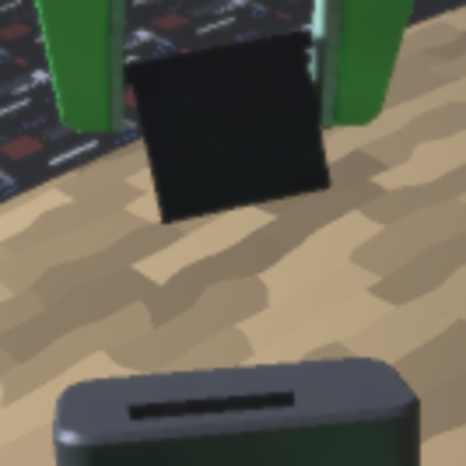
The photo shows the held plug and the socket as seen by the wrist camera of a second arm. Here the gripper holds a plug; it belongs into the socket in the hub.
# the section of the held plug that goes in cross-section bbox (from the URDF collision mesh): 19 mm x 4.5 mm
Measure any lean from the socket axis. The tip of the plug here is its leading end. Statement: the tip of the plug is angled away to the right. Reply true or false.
true
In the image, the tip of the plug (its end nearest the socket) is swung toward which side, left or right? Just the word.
right
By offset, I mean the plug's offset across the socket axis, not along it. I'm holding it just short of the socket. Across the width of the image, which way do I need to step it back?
To the left.
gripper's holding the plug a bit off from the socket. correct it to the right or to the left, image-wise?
to the left
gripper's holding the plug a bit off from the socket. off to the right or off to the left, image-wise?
to the right
